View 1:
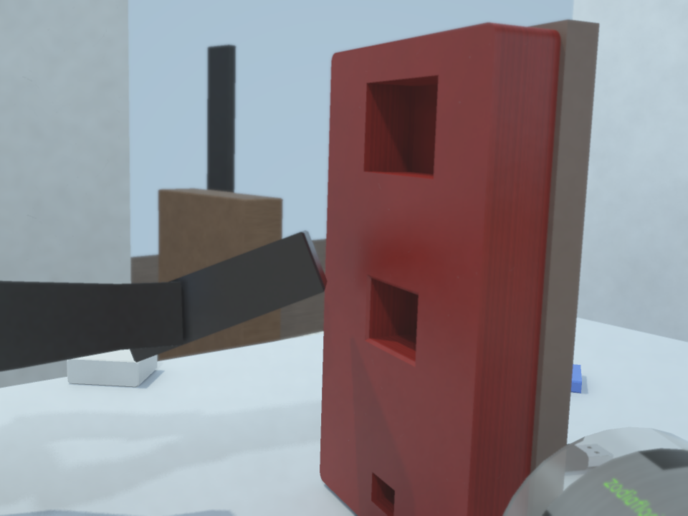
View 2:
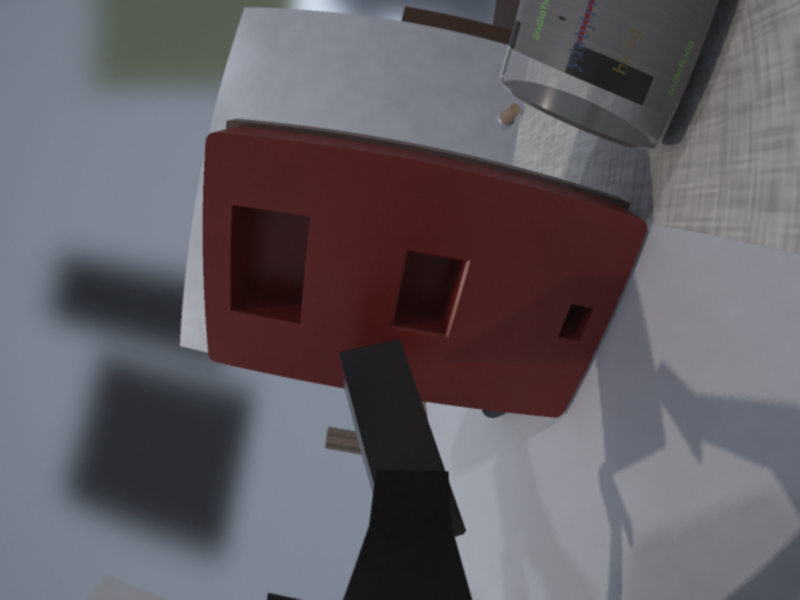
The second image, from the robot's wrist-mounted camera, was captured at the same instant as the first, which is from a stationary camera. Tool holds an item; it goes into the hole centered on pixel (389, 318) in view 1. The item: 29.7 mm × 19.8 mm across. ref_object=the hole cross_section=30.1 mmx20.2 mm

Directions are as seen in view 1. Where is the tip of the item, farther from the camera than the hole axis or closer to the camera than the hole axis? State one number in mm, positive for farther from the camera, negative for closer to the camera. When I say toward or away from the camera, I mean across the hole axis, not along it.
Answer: 19
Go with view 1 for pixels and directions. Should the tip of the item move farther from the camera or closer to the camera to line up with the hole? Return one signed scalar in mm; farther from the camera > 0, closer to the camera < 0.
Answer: -19
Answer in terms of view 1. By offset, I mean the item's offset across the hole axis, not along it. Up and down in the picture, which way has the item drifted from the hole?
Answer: Up
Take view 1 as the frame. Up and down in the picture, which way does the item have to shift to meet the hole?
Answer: Down
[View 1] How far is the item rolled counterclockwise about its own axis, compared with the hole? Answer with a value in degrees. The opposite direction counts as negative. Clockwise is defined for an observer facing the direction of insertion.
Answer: 11
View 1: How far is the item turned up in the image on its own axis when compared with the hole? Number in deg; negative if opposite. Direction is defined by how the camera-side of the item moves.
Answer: 11
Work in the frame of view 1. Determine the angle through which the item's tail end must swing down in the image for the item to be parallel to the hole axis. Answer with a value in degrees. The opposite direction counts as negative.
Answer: -17
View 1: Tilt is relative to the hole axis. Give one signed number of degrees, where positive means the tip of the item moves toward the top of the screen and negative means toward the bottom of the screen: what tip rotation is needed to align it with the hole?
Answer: -17
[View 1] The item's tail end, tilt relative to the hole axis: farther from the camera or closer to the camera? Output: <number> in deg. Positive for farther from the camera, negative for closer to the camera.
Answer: 28
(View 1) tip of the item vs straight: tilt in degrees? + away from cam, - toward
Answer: -28°
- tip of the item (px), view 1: (316, 258)
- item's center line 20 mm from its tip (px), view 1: (259, 280)
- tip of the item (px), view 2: (369, 365)
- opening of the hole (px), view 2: (428, 295)
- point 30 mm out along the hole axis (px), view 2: (431, 343)
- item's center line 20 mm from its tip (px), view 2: (385, 418)
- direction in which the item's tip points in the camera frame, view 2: [-0.28, -0.79, 0.55]
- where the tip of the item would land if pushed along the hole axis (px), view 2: (373, 340)
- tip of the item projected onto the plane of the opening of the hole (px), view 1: (358, 256)
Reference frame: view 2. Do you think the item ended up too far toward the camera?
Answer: No
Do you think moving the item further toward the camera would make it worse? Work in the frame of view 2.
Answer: No
